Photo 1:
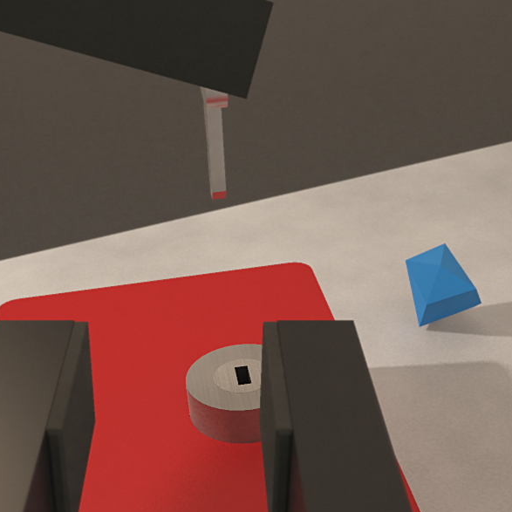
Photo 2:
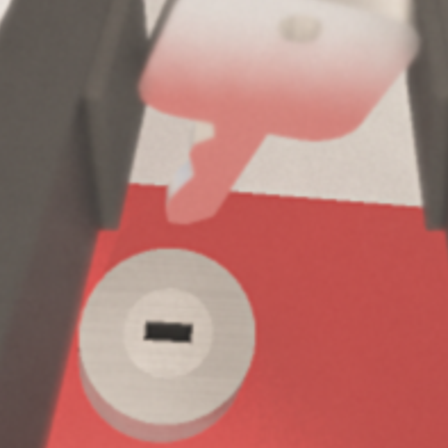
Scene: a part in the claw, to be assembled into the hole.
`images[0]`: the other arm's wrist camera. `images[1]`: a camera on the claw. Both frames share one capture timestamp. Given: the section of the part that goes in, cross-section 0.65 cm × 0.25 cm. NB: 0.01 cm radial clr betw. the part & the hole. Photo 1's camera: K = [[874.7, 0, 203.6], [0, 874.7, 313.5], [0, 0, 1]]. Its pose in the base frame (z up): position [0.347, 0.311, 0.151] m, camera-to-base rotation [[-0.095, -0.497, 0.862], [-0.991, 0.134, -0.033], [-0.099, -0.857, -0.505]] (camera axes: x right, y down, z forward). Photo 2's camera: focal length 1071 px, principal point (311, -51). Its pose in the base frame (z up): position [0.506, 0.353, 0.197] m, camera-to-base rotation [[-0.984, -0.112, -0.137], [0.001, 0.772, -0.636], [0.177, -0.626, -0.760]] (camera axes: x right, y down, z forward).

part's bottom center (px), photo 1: (218, 195)
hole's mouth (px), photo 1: (242, 375)
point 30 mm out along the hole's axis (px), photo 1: (231, 248)
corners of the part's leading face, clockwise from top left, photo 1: (210, 193), (224, 192), (225, 197), (212, 199)
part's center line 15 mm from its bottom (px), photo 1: (213, 125)
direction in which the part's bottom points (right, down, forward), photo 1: [0.07, 0.75, 0.65]
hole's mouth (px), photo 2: (168, 332)
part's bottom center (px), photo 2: (177, 212)
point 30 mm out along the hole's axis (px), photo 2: (187, 241)
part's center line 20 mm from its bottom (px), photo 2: (232, 123)
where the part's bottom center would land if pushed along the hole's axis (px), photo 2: (153, 341)
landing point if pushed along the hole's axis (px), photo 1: (235, 371)

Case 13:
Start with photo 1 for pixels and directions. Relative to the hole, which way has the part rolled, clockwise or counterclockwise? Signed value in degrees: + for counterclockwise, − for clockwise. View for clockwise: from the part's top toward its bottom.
0

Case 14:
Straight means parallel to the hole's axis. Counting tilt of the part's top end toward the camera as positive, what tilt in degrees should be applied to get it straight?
-10°

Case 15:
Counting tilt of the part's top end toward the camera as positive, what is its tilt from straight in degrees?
10°

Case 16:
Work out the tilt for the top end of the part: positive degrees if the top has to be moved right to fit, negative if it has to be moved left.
-2°

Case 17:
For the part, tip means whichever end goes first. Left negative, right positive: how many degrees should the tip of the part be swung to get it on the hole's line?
2°

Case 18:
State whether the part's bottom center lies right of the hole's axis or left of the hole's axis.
left

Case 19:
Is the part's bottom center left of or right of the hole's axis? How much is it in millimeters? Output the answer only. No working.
left, 1.5 mm

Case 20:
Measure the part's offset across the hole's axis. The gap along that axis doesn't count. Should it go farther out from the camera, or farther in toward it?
Farther in toward the camera, 1.8 mm.

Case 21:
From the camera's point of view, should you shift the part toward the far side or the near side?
The near side
